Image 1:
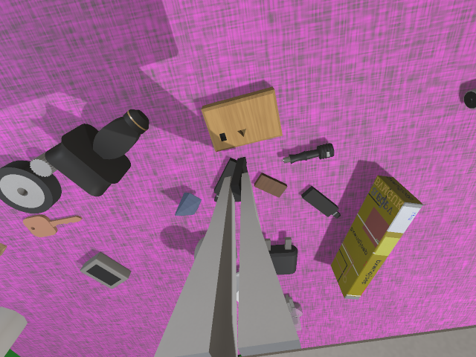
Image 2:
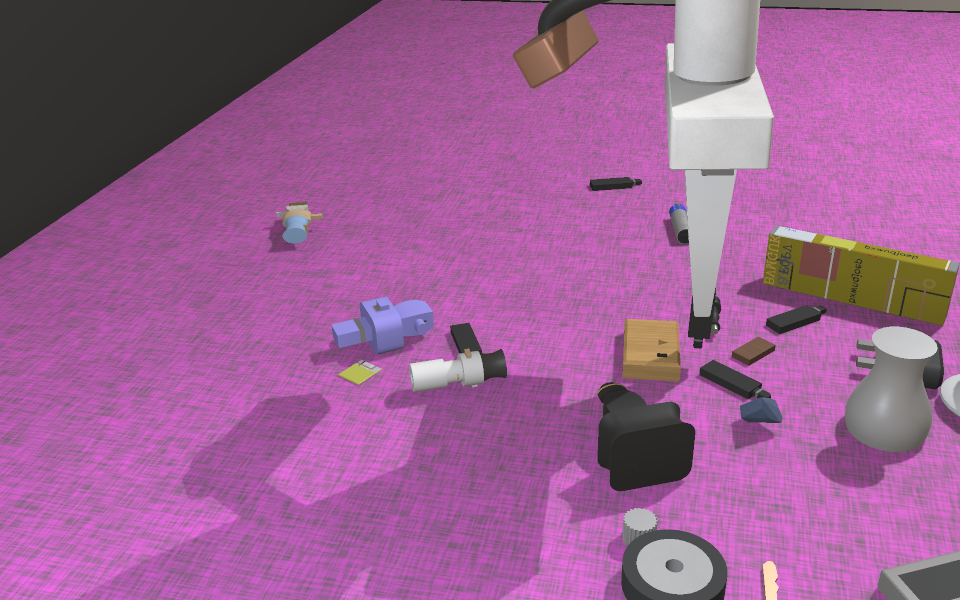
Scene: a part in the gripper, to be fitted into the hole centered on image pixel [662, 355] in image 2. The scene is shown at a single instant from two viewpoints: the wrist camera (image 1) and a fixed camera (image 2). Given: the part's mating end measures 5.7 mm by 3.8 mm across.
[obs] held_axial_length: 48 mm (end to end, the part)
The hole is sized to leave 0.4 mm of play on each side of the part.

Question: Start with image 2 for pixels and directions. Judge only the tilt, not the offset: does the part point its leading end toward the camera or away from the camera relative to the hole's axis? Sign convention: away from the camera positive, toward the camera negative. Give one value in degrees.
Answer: 8
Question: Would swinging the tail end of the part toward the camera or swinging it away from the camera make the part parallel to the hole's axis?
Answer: away
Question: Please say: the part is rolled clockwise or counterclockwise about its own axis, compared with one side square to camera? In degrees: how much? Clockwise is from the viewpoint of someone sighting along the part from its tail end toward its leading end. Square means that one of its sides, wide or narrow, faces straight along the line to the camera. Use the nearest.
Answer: Can't tell exactly from this view: somewhere between 34° clockwise and 15° counterclockwise. A closer look or another angle would help.
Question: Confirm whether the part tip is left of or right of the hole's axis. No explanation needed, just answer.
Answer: right
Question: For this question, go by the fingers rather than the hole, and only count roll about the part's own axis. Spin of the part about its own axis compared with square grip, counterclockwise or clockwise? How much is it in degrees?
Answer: Unclear from this view: probably between 17° clockwise and 15° counterclockwise. I'd look again from closer, or from another side.
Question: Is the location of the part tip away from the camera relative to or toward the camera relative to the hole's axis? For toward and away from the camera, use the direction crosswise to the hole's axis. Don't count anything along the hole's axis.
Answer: away
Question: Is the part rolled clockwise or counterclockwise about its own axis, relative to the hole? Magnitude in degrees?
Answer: Hard to tell from this view: probably between 17° clockwise and 15° counterclockwise. I'd look again from closer, or from another side.
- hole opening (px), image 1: (223, 137)
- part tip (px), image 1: (244, 159)
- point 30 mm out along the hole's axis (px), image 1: (221, 153)
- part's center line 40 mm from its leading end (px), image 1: (238, 187)
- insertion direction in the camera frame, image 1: [-0.01, -0.52, 0.86]
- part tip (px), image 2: (697, 347)
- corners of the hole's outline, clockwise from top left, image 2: (656, 353), (667, 353), (667, 357), (657, 356)
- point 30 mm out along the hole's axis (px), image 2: (665, 315)
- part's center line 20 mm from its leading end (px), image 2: (700, 323)
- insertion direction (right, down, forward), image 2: [0.03, 0.87, 0.50]
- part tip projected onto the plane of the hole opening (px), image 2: (697, 347)
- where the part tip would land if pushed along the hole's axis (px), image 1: (244, 159)
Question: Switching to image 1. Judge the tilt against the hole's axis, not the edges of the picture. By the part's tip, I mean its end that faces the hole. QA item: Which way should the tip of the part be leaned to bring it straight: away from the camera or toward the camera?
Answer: The tip should be leaned 3° away from the camera.
